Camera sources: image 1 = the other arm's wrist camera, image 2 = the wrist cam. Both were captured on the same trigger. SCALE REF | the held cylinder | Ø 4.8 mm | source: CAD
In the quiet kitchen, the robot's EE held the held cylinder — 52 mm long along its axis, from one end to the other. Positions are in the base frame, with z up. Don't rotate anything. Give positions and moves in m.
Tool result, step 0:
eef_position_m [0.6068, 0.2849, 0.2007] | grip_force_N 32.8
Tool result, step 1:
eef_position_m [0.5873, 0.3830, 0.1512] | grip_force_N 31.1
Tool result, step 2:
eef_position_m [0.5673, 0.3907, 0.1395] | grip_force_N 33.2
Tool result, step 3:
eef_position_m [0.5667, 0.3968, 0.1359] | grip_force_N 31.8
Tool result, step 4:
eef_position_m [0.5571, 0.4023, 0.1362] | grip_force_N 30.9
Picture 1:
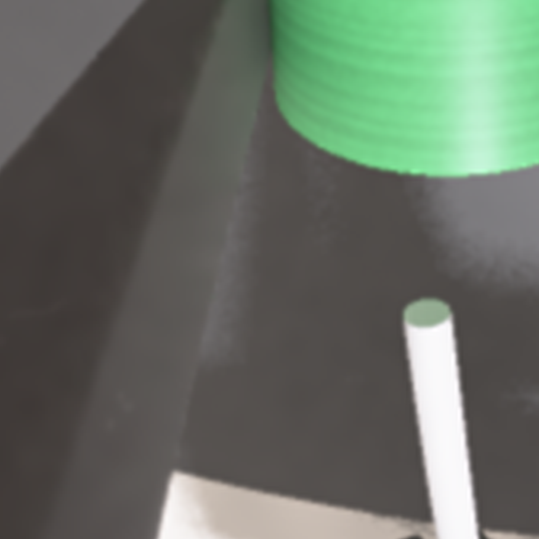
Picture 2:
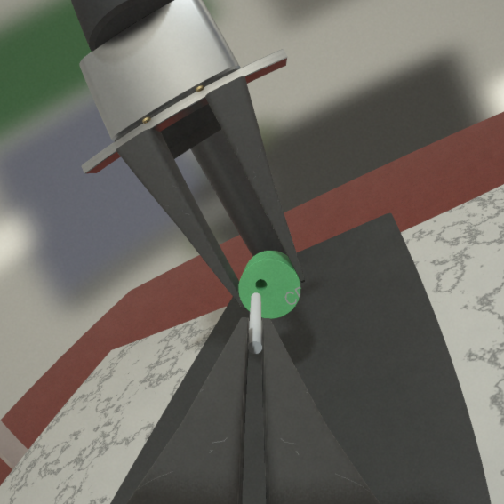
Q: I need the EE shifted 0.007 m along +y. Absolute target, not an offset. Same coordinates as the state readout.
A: [0.5571, 0.4093, 0.1362]
